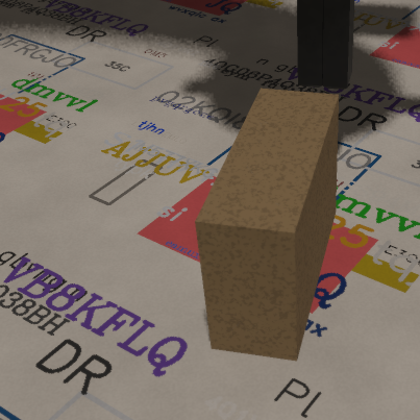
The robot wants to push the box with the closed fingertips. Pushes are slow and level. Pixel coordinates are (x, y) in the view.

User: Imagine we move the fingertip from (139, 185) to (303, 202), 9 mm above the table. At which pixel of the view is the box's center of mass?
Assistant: (277, 216)

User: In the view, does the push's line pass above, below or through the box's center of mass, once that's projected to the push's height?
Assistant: Above it

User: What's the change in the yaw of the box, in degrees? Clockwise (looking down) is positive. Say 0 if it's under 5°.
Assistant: 31
